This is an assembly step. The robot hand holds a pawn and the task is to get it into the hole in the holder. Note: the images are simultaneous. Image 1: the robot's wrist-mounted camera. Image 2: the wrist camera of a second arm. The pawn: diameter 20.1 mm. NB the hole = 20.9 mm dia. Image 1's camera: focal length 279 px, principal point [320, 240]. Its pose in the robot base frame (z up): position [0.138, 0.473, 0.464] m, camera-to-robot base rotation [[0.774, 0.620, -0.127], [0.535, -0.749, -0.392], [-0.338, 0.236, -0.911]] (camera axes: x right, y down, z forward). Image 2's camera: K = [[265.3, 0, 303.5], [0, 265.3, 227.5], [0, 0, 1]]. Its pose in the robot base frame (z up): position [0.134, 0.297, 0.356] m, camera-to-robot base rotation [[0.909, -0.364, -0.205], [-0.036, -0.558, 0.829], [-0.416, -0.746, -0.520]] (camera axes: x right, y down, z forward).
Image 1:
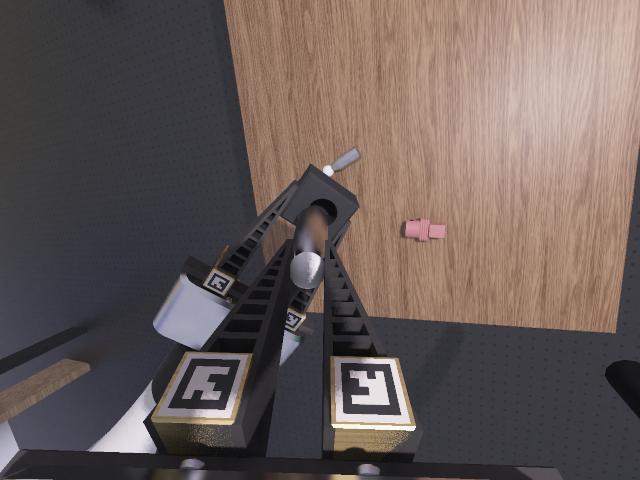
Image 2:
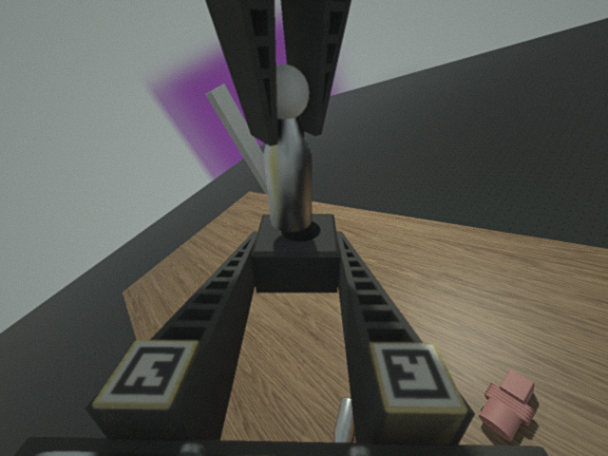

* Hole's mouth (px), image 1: [322, 213]
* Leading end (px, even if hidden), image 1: [312, 220]
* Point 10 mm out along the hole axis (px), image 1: [322, 218]
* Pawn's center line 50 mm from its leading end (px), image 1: [308, 262]
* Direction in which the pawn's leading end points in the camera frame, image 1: [0.02, -0.49, 0.87]
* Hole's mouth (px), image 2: [300, 229]
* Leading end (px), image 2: [291, 220]
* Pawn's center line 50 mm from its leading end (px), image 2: [285, 112]
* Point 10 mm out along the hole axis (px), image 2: [300, 213]
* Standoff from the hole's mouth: 9 mm
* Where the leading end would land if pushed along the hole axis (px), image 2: [292, 235]
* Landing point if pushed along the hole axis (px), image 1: [312, 215]
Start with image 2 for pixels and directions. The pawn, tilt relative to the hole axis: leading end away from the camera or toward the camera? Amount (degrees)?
Away, 2°
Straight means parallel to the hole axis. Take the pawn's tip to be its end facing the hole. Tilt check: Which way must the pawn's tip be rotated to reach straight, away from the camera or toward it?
The tip must be rotated 2° toward the camera.
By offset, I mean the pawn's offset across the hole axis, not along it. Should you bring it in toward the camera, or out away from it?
Out away from it
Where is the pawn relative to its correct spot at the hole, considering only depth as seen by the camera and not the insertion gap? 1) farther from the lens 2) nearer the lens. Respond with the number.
2
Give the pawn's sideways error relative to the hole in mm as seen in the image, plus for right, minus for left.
-5 mm
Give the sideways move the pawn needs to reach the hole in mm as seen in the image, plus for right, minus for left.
+5 mm
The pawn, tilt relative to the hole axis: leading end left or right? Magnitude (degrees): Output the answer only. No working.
0°
